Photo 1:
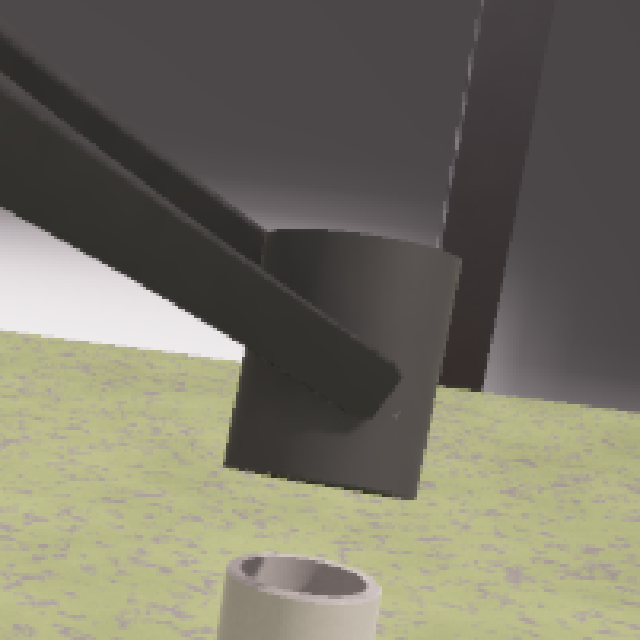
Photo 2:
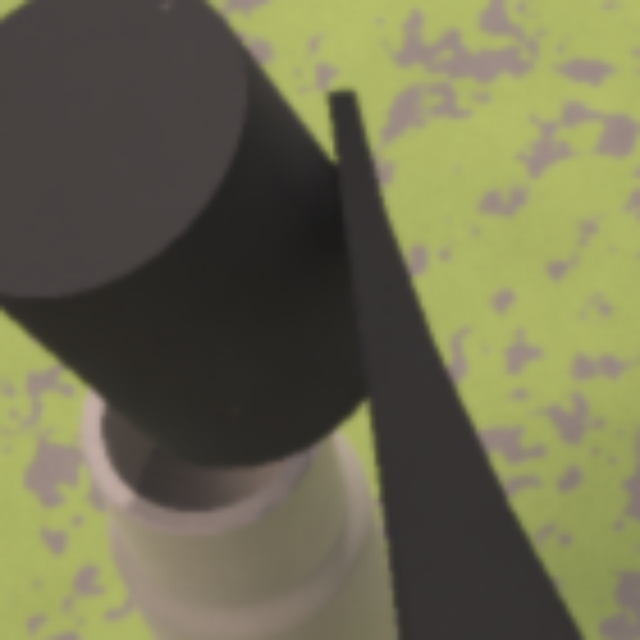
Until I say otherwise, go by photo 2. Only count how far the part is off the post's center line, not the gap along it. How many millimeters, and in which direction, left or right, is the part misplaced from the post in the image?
7 mm, right
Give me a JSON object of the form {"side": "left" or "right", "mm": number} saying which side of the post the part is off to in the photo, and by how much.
{"side": "right", "mm": 7}
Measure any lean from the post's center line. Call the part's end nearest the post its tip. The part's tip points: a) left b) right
b
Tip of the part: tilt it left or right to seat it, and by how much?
Left by 14°
